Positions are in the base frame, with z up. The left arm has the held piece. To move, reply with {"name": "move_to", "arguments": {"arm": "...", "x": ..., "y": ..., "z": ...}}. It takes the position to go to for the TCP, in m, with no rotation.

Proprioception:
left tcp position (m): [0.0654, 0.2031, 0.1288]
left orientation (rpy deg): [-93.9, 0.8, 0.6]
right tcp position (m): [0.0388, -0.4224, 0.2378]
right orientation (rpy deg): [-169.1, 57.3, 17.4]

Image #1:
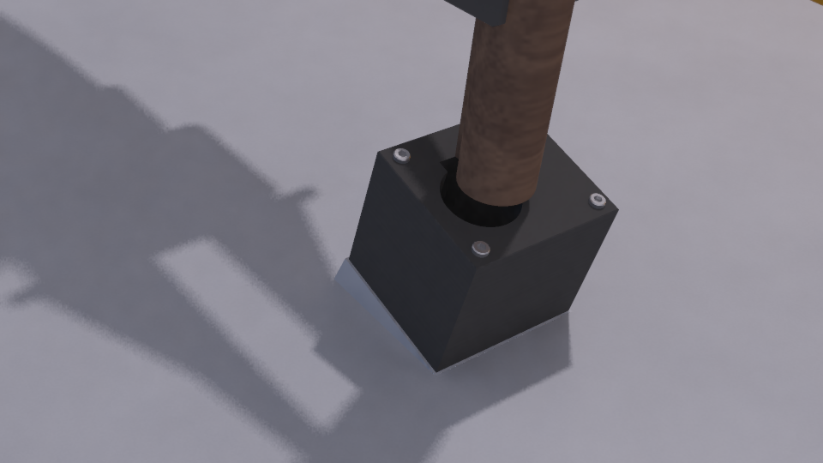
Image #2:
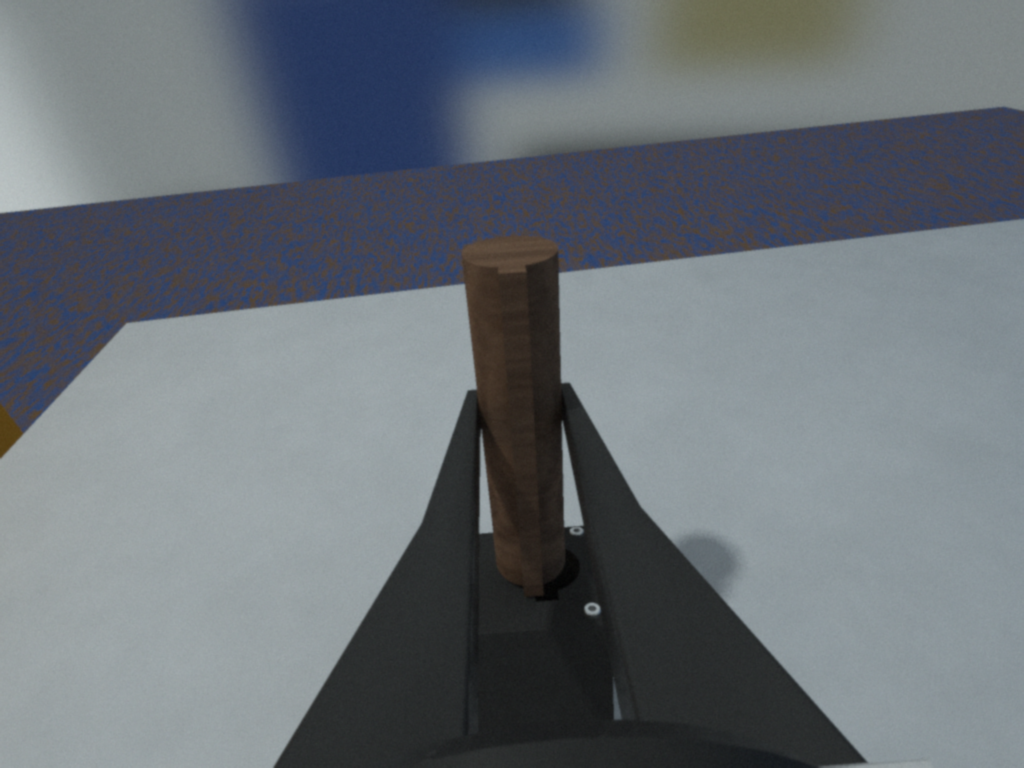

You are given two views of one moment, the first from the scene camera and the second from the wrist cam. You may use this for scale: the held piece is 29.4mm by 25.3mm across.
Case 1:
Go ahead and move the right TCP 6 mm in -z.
{"name": "move_to", "arguments": {"arm": "right", "x": 0.0388, "y": -0.4224, "z": 0.2318}}
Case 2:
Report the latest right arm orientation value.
[-169.1, 57.3, 17.4]
